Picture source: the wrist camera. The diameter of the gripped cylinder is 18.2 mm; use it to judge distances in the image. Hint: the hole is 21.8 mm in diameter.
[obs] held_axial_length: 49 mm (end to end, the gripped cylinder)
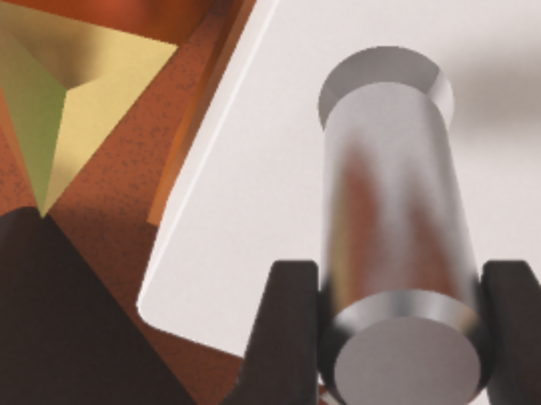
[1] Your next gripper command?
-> It's lined up and straight, so push it straight in.
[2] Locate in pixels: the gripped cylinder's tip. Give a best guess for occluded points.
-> (384, 130)
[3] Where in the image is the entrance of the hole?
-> (385, 107)
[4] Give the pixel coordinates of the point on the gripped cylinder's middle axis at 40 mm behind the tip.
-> (401, 310)
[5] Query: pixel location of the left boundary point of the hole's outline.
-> (318, 114)
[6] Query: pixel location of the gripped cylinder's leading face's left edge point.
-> (336, 135)
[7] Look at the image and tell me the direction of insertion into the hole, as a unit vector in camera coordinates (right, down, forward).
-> [0.00, -0.43, 0.90]
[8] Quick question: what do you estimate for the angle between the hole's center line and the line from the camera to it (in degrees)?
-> 28.6°
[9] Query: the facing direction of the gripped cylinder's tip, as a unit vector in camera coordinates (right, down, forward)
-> [0.01, -0.43, 0.90]
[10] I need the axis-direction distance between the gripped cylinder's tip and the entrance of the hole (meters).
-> 0.0085 m
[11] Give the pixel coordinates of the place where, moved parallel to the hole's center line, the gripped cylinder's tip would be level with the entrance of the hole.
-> (381, 104)
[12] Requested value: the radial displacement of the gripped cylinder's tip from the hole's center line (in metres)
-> 0.0009 m
